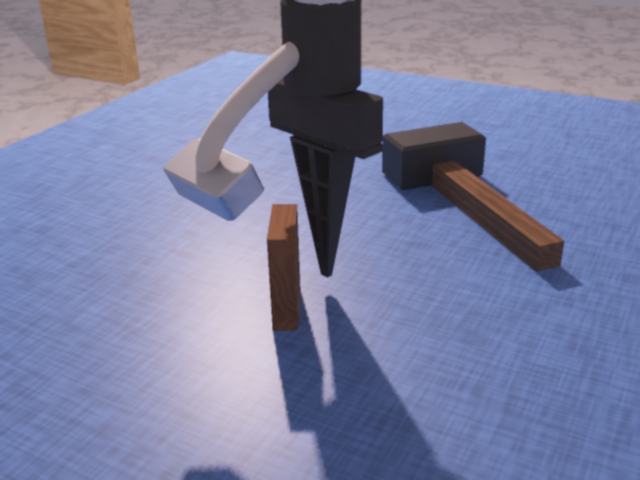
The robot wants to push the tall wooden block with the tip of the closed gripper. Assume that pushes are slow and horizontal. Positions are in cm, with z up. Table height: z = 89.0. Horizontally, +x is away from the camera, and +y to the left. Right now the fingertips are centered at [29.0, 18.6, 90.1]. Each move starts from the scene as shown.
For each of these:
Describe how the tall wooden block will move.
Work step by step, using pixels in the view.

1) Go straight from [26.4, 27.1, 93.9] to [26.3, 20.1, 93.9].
Center of mass: [284, 266]
Path: [198, 249] to [303, 248]
The push is 4.9 cm up, and the edge of the base is 0.9 cm past the center of mass.
Tipping takes table friction over about 0.2, and most tables have more.
Answer: It starts to tip over.

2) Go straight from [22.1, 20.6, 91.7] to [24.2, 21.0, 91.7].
Center of mass: [284, 266]
Path: [295, 310] to [289, 292]
The line of the push goes through the center of mass.
That leaves almost no lever to turn it.
Answer: It slides along with almost no turn.
